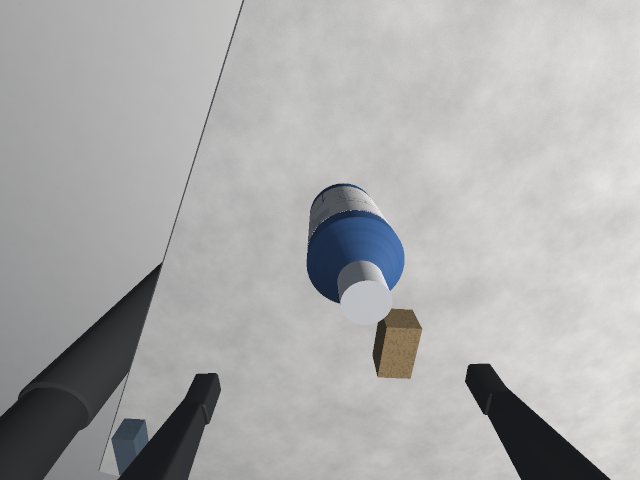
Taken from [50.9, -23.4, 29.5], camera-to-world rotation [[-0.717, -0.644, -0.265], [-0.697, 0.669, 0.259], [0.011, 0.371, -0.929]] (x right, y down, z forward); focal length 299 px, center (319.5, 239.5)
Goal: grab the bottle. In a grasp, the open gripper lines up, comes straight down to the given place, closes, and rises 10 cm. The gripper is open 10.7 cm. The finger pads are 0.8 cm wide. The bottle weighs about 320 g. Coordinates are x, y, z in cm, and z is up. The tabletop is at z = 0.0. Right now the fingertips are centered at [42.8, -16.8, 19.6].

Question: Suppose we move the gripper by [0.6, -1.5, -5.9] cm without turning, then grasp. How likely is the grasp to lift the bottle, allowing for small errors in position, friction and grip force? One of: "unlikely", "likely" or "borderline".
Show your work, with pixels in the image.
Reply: Open fingertips: [257, 283] and [436, 277]
Their height above the table: 13.8 cm
Way in: clear.
The fingers overlap it by 2.1 cm from their tips.
Width at the pads: 2.8 cm
Once gripped, the pads press on it head-on.
Weight: about 320 g
Center of mass: [348, 238], 0.3 cm horizontally from the middle of where it's gripped
The pads can hold that.
Answer: likely
